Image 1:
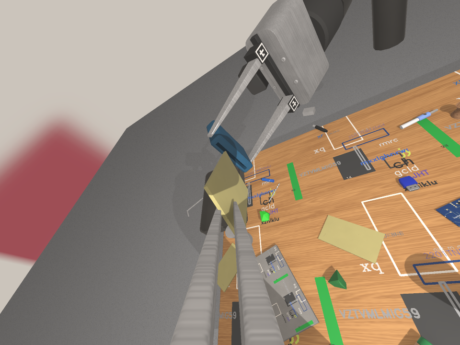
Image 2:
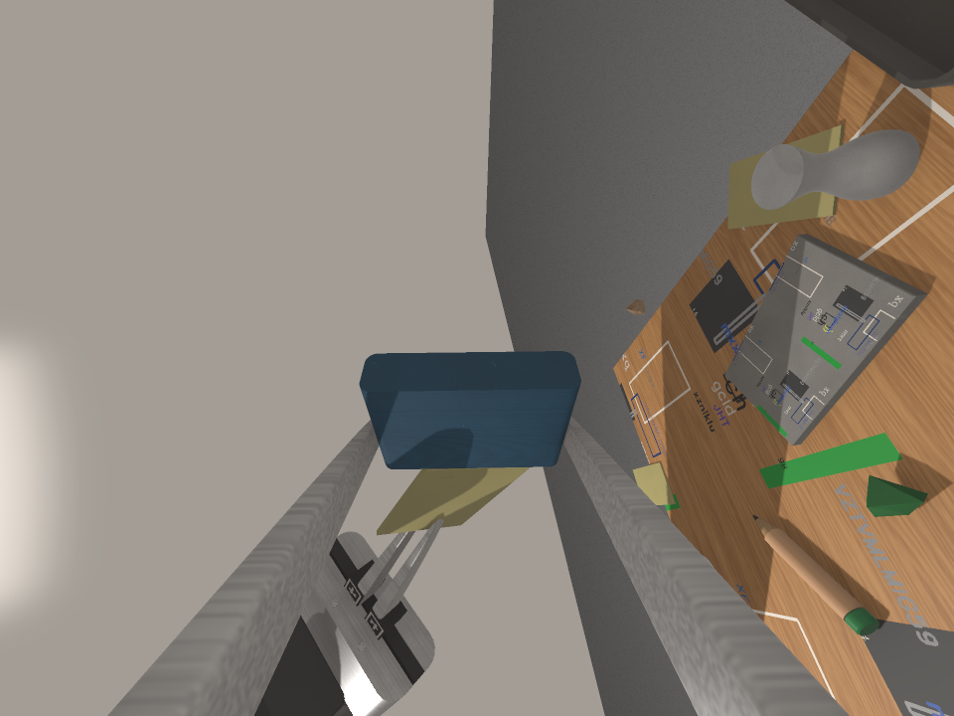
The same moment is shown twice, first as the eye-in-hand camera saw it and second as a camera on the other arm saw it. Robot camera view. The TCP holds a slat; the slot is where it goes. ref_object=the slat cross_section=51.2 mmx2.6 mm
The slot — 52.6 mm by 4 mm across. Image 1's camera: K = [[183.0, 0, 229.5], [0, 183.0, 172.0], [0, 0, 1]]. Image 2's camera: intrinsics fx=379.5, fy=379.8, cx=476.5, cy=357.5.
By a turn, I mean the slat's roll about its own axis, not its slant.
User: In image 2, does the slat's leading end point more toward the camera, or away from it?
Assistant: Toward
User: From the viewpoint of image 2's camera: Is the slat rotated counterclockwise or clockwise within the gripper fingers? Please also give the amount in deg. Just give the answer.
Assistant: Clockwise, 30°
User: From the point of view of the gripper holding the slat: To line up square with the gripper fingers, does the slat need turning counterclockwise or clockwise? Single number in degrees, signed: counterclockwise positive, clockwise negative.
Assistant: -30
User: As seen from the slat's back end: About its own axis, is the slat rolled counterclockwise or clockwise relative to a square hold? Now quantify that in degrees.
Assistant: Counterclockwise, 30°
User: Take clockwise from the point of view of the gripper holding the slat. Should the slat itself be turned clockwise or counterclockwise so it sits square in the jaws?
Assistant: Clockwise
